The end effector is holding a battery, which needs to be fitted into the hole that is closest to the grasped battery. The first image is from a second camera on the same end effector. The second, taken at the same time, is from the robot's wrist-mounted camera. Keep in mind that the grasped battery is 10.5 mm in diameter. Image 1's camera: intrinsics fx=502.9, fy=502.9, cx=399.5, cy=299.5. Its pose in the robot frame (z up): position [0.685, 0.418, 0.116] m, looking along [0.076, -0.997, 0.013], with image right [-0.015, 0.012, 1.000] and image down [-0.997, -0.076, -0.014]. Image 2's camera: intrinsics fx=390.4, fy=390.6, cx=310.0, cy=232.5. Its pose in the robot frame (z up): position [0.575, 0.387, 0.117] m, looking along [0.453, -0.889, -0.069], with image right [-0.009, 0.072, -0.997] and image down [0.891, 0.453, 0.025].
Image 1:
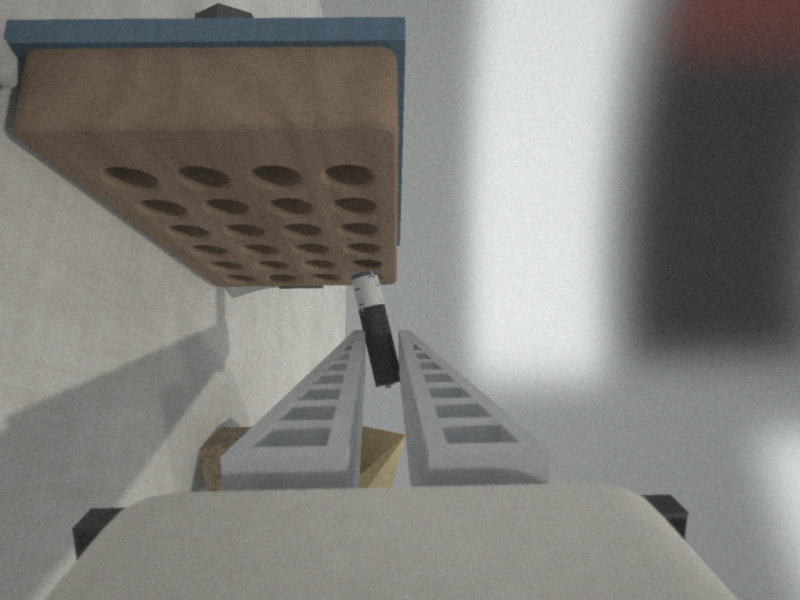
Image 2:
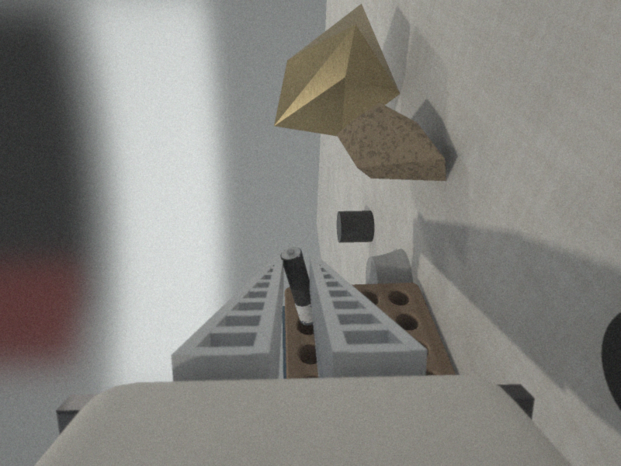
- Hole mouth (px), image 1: (365, 265)
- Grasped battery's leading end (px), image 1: (363, 274)
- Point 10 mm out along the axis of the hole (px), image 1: (365, 289)
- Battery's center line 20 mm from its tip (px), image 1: (375, 323)
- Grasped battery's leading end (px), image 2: (309, 318)
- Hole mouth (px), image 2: (308, 324)
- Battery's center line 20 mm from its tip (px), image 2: (301, 290)
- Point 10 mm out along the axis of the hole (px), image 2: (308, 312)
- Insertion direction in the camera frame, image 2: [-0.02, 0.81, 0.59]
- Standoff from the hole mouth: 3.1 mm
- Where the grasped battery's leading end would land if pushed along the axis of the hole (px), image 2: (309, 322)
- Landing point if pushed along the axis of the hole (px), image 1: (363, 266)
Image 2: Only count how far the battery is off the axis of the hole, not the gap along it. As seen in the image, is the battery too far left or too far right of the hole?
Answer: Too far right
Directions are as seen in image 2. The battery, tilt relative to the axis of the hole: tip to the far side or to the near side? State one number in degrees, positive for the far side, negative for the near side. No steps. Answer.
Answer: -3
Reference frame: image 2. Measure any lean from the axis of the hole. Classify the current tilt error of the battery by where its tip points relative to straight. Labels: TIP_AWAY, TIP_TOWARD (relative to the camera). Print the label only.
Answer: TIP_TOWARD
